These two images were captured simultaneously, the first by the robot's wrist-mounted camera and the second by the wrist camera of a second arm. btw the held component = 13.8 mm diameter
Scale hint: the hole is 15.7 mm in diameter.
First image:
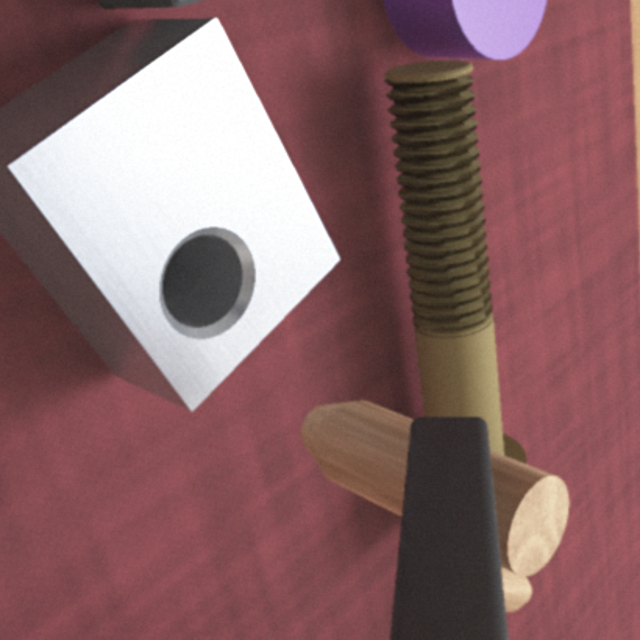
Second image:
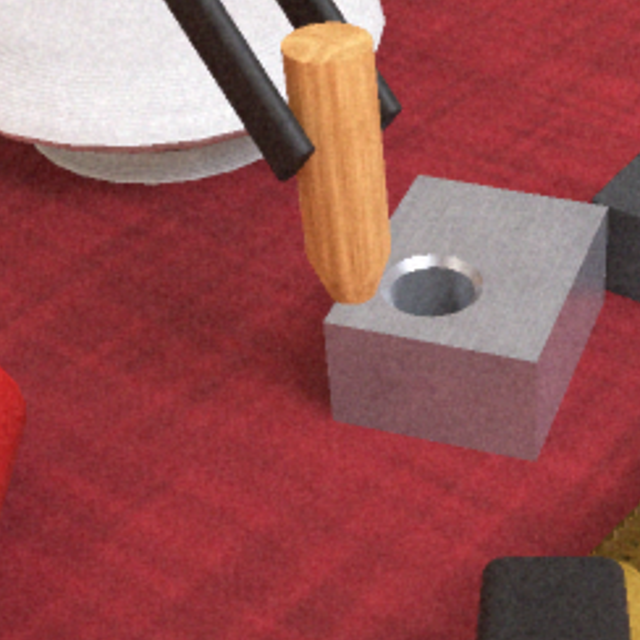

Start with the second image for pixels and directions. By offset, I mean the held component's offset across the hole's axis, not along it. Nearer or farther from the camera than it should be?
nearer
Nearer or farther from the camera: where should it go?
farther
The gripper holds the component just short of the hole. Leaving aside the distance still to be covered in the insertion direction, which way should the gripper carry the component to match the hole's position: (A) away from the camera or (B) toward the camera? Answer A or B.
A
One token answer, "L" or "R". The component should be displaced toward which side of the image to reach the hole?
R
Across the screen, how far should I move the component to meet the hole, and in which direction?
14 mm to the right
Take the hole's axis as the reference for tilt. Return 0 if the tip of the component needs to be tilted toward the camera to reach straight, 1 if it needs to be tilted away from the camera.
1
